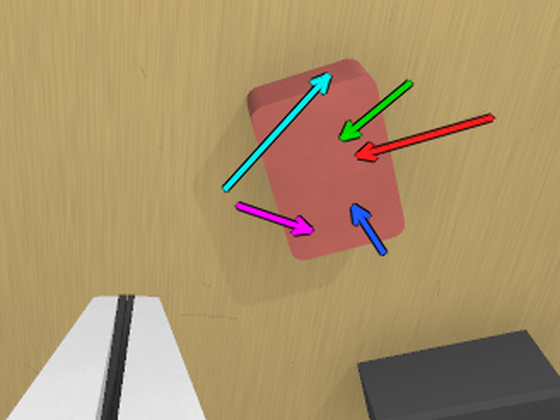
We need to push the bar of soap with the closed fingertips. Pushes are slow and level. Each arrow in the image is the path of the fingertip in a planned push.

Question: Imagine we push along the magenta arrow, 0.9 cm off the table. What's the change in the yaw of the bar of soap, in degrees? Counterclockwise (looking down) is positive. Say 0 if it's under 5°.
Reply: 24
